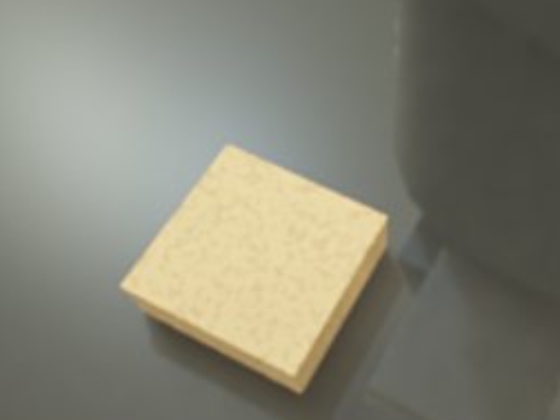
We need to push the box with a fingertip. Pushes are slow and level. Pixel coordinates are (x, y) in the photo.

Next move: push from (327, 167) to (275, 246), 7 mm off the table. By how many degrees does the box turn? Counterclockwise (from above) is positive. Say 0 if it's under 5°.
0
